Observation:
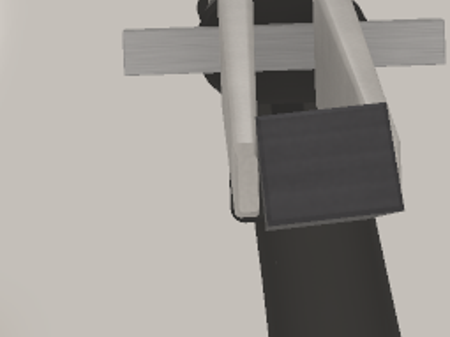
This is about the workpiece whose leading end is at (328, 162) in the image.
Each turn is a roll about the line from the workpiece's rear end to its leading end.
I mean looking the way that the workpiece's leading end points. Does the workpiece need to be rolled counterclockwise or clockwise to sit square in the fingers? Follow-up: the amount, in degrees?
4° counterclockwise

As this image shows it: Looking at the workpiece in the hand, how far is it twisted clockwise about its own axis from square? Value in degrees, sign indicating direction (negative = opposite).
-4

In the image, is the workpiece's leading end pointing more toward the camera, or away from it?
Toward

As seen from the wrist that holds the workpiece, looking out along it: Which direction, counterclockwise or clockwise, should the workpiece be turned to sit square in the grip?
Counterclockwise

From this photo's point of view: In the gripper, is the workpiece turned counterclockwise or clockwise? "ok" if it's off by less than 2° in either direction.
Counterclockwise
